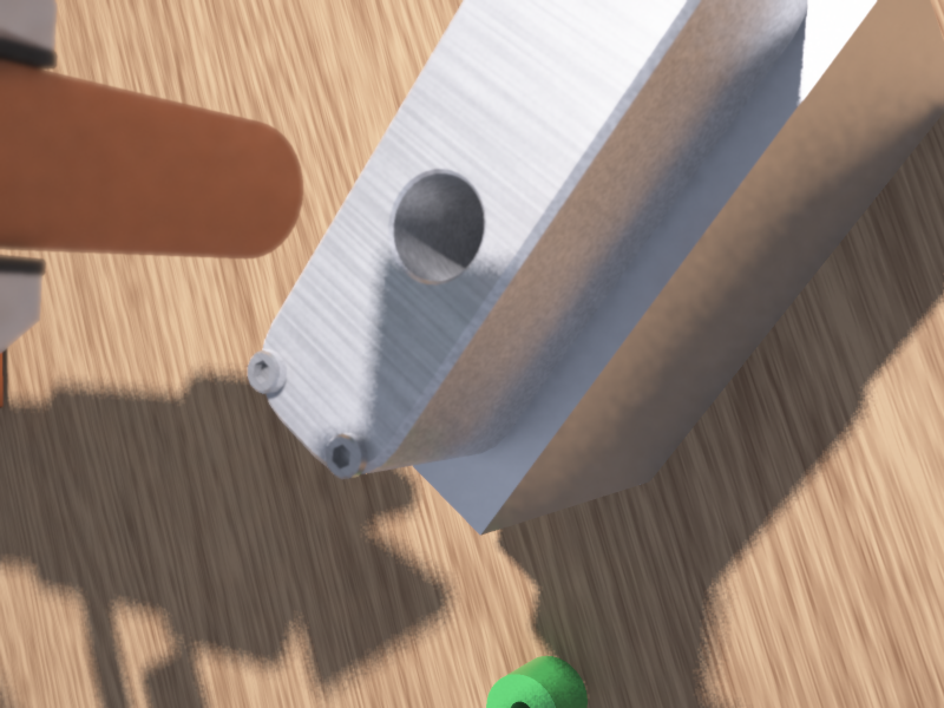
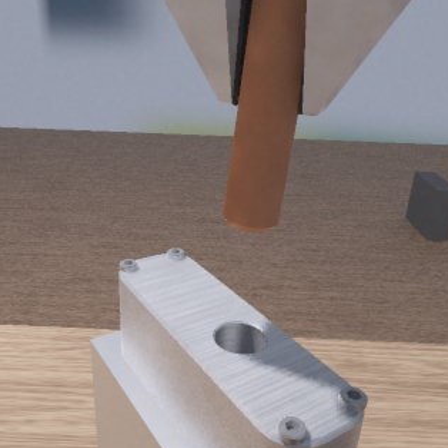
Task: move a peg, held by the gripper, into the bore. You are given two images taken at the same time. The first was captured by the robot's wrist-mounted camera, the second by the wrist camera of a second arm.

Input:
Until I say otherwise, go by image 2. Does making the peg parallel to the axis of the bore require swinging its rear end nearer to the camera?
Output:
Yes
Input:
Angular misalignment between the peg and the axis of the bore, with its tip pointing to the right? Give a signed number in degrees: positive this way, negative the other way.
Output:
-4
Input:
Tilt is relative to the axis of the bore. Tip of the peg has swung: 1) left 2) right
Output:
1
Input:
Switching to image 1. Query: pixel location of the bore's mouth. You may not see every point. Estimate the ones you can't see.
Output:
(435, 226)
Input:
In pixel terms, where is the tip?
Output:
(258, 191)
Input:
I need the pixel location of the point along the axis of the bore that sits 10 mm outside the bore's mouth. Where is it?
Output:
(396, 218)
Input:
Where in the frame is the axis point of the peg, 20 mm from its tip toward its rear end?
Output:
(124, 173)
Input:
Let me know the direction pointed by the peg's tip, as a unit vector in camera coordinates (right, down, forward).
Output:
[0.44, -0.06, 0.90]
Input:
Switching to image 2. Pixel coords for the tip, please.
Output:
(249, 224)
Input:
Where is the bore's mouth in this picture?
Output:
(240, 336)
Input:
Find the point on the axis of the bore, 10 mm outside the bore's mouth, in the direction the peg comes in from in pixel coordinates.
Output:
(242, 308)
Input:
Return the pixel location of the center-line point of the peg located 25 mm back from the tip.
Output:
(264, 133)
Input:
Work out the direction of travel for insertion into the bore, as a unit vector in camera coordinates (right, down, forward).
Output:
[-0.03, 0.92, 0.40]
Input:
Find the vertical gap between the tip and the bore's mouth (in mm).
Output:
36.9
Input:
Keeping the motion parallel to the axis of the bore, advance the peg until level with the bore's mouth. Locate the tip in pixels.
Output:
(240, 337)
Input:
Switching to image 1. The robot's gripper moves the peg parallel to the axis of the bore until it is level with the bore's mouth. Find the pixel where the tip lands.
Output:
(434, 228)
